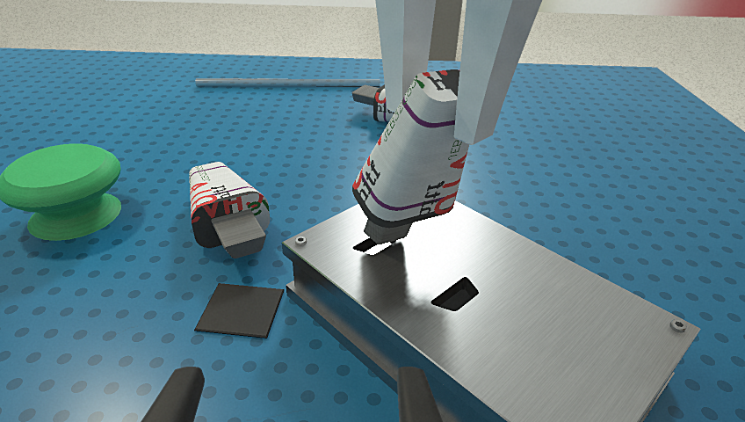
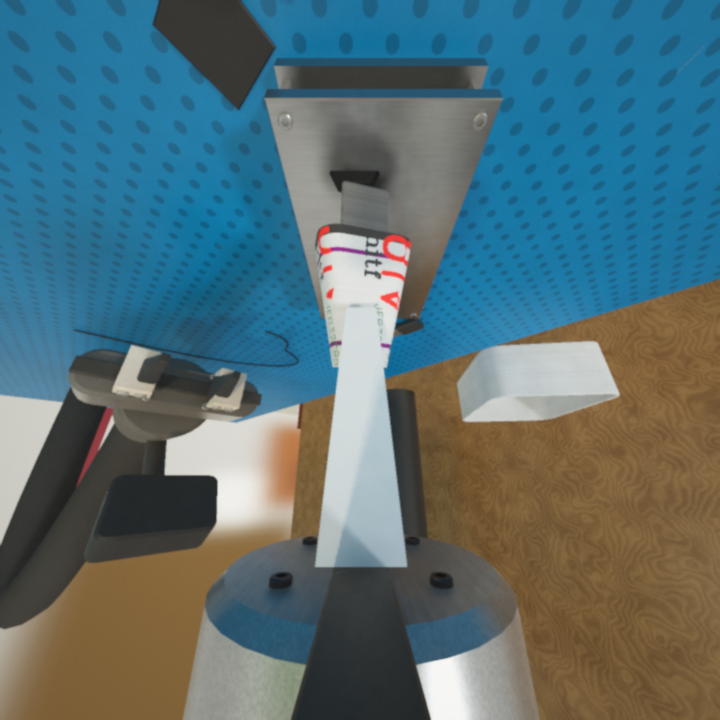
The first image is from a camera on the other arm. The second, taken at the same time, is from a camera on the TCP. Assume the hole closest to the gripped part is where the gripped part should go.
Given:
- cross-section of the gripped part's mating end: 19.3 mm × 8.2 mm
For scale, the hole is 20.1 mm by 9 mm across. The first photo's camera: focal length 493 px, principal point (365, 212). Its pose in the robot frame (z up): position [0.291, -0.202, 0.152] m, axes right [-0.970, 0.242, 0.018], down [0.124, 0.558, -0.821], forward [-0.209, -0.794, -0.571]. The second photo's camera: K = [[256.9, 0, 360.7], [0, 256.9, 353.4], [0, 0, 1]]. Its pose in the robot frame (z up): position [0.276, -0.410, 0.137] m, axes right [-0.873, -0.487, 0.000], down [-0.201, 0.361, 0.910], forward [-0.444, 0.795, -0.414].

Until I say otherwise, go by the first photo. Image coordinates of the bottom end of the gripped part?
(388, 233)

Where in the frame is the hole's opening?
(377, 242)

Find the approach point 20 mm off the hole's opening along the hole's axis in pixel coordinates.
(379, 200)

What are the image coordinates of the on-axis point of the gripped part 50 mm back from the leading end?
(426, 140)

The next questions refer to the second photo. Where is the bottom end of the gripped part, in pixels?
(363, 192)

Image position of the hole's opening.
(354, 182)

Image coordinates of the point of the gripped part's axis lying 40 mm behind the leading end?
(361, 287)

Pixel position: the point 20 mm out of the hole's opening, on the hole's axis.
(354, 215)

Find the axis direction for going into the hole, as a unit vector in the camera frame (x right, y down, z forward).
[0.00, -0.91, 0.41]

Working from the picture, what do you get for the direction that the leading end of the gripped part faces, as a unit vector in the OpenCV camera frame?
[0.02, -0.99, 0.11]

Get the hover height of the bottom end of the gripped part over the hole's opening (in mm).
3.7 mm

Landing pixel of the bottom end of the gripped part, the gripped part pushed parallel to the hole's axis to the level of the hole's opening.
(363, 187)

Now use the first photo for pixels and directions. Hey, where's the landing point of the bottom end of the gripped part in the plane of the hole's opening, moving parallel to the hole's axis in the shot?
(387, 240)

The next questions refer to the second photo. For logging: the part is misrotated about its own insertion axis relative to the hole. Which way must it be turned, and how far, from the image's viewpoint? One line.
counterclockwise 15 degrees

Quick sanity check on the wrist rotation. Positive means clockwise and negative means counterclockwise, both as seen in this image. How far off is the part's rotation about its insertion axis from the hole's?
15°

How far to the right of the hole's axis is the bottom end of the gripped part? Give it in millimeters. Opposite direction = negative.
3.7

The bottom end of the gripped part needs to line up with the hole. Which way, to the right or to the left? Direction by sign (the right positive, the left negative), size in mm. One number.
-3.7

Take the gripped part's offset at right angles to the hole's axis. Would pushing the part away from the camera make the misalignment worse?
Yes

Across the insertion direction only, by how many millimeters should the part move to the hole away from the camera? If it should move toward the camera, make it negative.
-2.0 mm

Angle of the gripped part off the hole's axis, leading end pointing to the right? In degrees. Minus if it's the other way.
1

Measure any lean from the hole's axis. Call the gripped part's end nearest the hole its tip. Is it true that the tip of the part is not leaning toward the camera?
No

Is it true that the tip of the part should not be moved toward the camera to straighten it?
Yes
